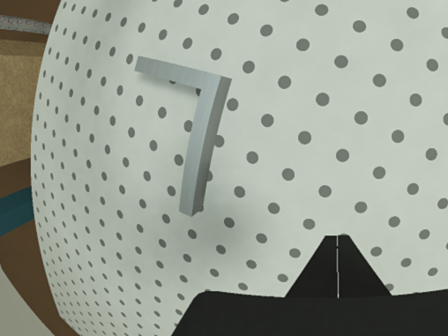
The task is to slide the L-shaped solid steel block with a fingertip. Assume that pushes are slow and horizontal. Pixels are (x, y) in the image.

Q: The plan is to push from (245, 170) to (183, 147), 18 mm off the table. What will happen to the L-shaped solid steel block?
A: It slides, and turns clockwise by about 20° (seen from above).
